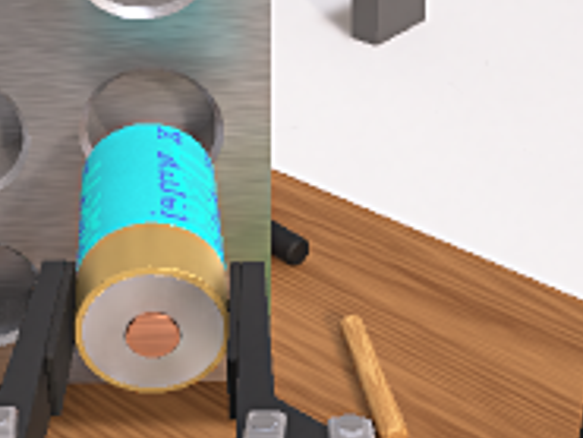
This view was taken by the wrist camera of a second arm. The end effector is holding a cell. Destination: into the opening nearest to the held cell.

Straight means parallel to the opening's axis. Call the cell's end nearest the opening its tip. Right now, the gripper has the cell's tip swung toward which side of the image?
Left
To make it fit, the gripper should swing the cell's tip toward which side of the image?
Right
